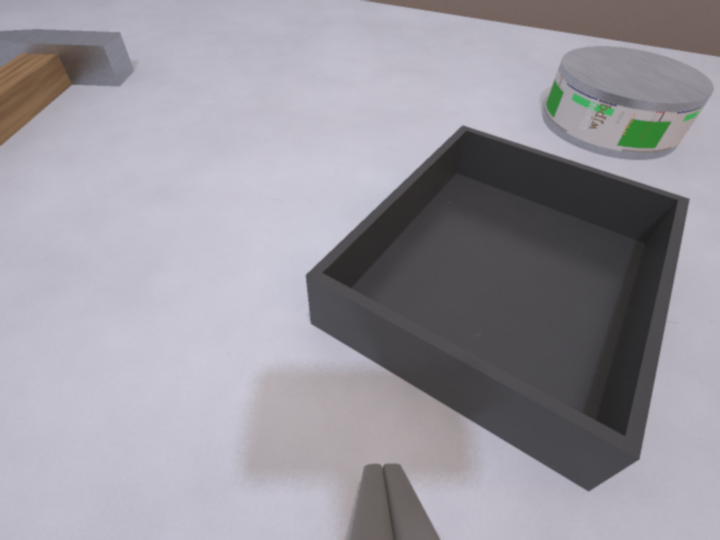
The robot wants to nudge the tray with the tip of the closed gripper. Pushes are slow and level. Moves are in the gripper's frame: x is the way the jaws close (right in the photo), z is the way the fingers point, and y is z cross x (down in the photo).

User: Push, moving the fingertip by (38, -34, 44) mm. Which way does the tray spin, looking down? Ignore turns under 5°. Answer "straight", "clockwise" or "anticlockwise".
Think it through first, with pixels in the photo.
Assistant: The push goes from (382, 472) to (478, 305).
In the photo, it goes mostly up.
The center of mass is at (504, 267). Projected to the push's height, it's at (510, 254).
The push's line passes through the center of mass.
Pushing up, through the center of mass, slides it with almost no turn.
Answer: straight
